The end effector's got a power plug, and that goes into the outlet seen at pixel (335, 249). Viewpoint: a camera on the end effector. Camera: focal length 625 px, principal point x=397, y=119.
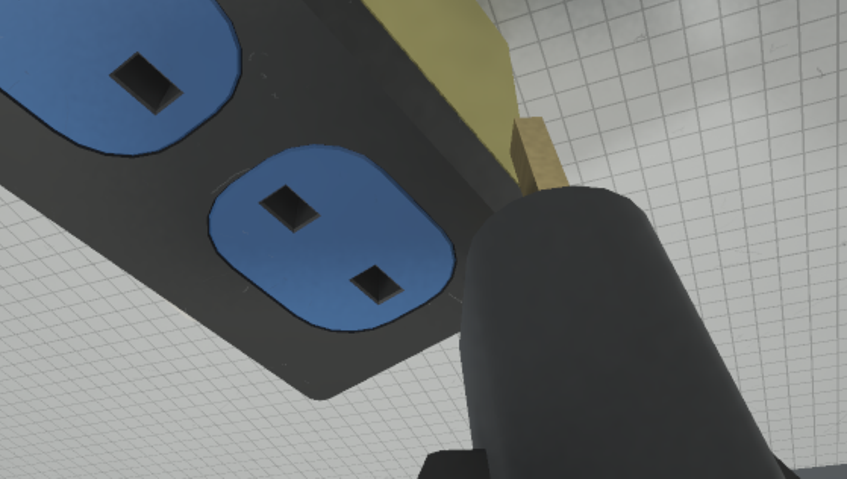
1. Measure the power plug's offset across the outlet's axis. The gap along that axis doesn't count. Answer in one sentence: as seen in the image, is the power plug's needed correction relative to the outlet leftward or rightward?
Its needed correction is leftward.
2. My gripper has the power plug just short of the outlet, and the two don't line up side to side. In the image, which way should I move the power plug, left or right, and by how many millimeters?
Left, 29.8 mm
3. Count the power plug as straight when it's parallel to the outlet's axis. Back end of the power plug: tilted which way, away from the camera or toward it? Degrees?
Away from the camera, 2°
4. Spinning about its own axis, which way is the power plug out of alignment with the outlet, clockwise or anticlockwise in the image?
It's out clockwise.
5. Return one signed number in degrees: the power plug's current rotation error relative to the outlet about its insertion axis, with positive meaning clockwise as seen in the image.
37
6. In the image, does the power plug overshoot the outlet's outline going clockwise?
Yes.
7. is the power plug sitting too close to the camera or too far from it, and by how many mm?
too close to the camera, 9.3 mm
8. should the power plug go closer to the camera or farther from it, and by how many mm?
farther from the camera, 9.3 mm
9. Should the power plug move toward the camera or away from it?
away
